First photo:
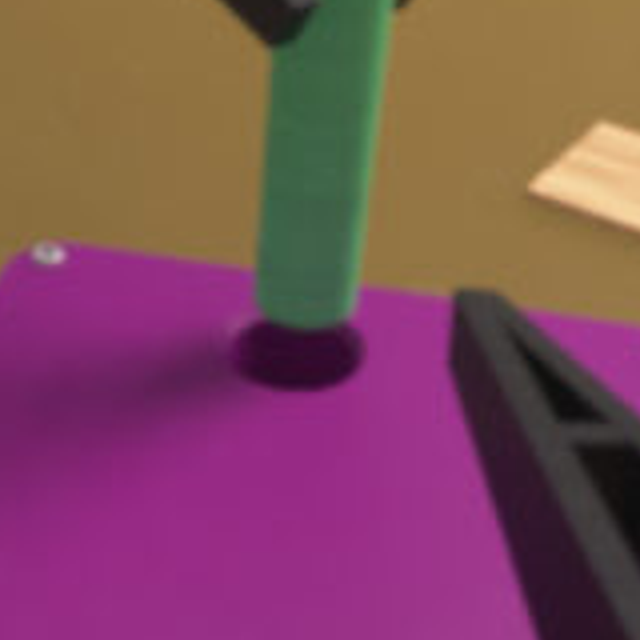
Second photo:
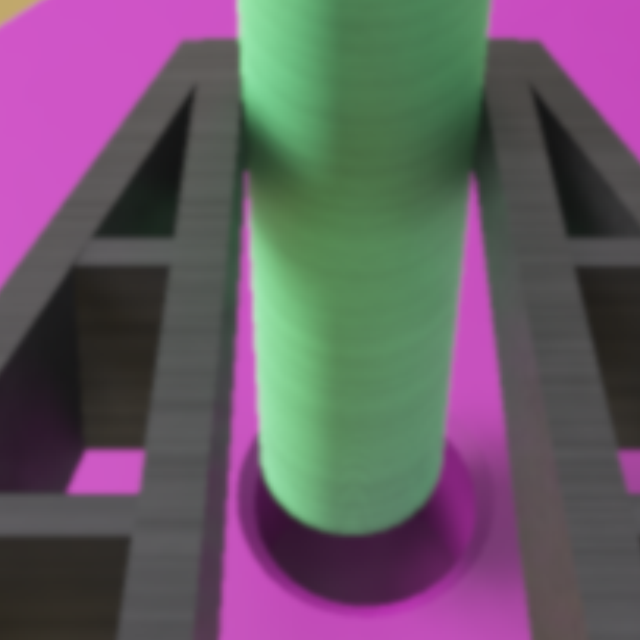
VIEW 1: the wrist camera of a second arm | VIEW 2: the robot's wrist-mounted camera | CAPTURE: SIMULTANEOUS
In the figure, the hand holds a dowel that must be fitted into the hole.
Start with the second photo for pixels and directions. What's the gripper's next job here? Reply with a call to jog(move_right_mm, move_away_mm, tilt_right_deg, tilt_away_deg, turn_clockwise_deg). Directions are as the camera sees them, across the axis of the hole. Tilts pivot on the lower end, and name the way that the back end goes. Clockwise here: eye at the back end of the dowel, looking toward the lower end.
jog(1.1, -0.1, 0, 0, 0)
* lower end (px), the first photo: (304, 297)
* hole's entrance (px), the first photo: (292, 346)
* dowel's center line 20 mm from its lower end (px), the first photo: (317, 163)
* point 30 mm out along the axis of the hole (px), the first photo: (311, 147)
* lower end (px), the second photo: (351, 450)
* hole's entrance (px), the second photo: (365, 495)
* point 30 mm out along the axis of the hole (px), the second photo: (373, 303)
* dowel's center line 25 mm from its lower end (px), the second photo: (356, 281)
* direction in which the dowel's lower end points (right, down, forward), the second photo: [0.00, 0.56, 0.83]
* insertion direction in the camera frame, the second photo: [0.00, 0.56, 0.83]
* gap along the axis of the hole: 8 mm
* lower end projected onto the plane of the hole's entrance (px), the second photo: (350, 493)
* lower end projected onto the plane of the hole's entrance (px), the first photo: (299, 344)
